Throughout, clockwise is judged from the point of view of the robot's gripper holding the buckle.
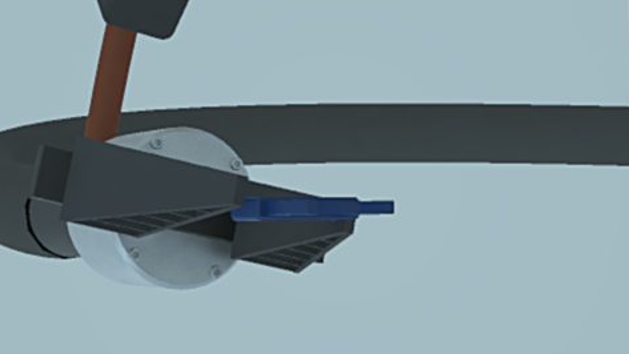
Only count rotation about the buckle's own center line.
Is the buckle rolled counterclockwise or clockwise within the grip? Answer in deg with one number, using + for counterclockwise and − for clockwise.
-12
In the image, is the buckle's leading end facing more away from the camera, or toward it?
Toward
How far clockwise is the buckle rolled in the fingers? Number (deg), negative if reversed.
12
